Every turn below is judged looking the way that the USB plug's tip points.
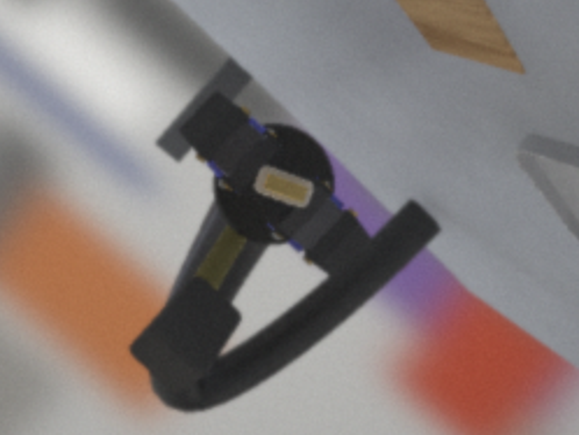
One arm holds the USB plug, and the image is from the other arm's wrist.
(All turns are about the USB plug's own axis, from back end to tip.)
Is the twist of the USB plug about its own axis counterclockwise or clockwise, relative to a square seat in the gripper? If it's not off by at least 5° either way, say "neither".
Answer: Clockwise
